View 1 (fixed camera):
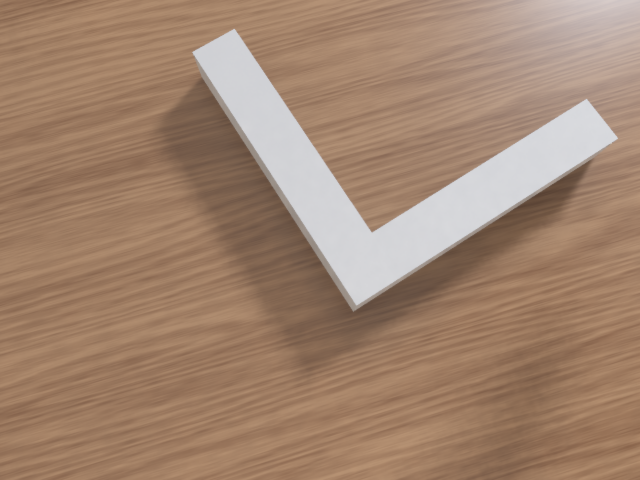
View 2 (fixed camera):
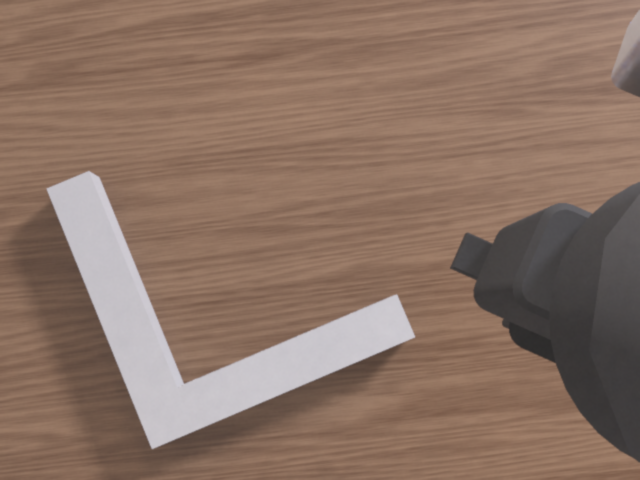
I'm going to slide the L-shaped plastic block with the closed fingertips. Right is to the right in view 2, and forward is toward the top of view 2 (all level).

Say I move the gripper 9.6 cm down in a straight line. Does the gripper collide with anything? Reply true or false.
true
